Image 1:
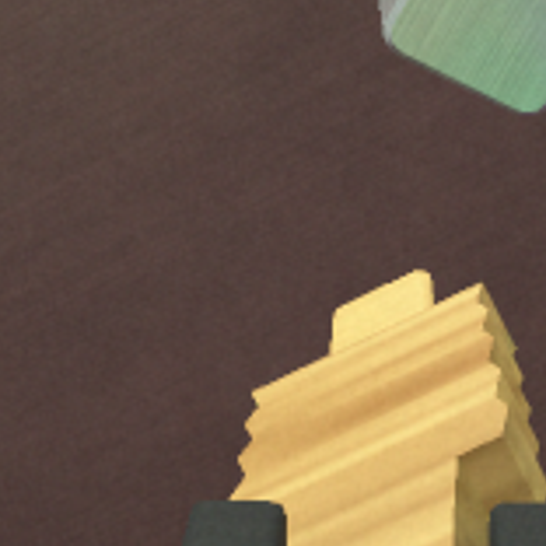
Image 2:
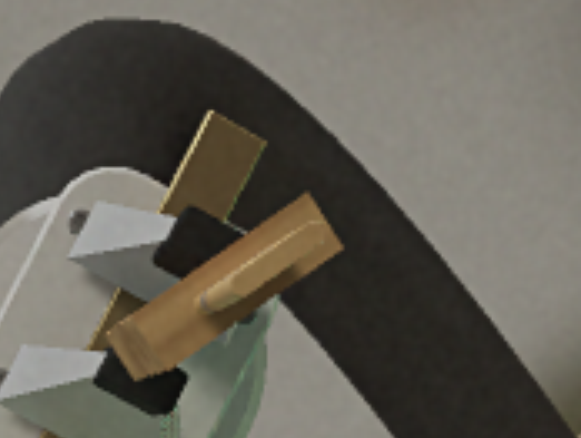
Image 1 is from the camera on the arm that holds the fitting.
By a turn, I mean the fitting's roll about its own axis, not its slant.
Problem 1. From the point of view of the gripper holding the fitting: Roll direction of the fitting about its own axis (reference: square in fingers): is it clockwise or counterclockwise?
Counterclockwise
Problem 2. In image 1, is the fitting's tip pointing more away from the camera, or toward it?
Away
